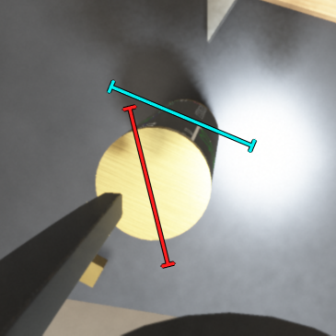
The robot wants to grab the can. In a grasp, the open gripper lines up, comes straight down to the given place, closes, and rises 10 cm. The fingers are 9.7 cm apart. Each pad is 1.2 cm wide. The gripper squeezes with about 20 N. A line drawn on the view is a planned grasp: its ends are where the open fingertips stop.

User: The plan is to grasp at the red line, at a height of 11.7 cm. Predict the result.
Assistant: It's held firmly, and lifts cleanly.
